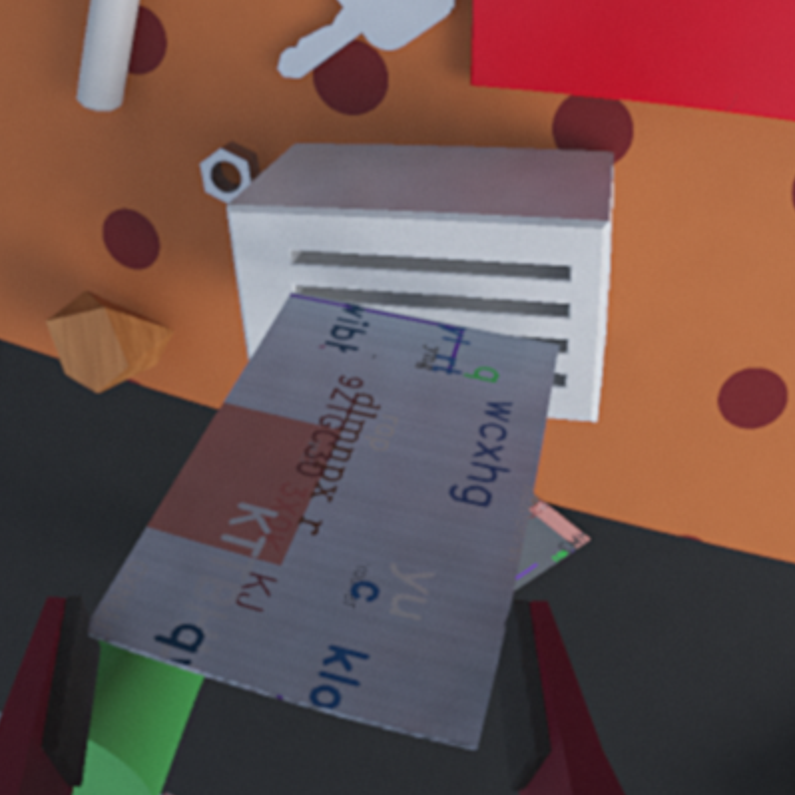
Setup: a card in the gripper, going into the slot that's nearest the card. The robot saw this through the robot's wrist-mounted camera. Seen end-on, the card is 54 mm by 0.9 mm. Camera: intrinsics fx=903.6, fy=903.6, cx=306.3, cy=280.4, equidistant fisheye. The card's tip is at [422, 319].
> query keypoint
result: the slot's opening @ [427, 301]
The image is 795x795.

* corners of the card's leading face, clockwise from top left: [298, 292], [552, 342], [551, 346], [298, 296]
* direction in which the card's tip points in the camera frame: [0.32, -0.53, 0.79]
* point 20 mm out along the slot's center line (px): [403, 352]
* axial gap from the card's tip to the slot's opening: 4.6 mm
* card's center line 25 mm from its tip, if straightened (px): [390, 387]
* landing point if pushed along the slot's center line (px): [427, 308]

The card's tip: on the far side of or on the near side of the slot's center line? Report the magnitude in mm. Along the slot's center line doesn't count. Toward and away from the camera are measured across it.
1.4 mm to the far side

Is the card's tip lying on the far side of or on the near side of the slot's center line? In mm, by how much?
1.4 mm to the far side

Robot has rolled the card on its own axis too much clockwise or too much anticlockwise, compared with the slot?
clockwise

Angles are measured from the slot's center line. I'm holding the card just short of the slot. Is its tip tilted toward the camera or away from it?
Toward the camera.
